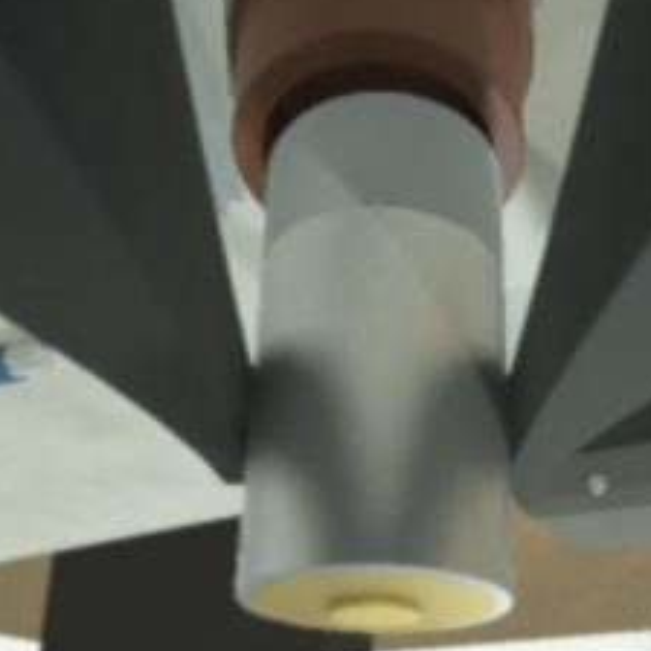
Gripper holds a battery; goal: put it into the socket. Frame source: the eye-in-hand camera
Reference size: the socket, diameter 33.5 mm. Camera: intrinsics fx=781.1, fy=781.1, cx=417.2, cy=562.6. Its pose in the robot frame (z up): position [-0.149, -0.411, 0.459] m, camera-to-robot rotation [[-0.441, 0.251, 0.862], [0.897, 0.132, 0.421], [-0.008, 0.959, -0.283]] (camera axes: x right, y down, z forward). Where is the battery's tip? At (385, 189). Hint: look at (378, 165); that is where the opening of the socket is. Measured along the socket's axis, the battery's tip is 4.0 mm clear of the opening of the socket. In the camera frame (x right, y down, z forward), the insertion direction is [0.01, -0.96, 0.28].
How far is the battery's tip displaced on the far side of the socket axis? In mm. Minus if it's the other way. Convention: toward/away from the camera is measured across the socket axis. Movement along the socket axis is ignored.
0.1

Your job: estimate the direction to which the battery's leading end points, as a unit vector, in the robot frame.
[0.00, 0.00, -1.00]

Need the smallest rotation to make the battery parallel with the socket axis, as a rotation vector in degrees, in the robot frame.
[0, 0, 0]

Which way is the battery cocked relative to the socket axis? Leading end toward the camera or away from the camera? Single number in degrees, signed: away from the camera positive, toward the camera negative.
0

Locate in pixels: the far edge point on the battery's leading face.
(383, 264)

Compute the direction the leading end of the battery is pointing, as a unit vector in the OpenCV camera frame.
[0.01, -0.96, 0.28]

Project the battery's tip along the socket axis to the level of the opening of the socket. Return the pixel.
(386, 166)

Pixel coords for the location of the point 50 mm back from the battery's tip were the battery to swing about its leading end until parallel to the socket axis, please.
(377, 520)

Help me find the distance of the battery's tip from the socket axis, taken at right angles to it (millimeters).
1.1 mm
